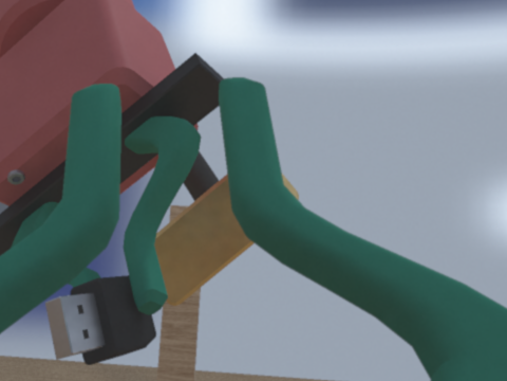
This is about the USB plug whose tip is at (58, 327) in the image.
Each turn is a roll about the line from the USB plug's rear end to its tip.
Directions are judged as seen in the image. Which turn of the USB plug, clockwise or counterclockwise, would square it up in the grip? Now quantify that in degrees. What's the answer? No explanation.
14.4° counterclockwise

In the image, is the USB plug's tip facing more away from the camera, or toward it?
toward
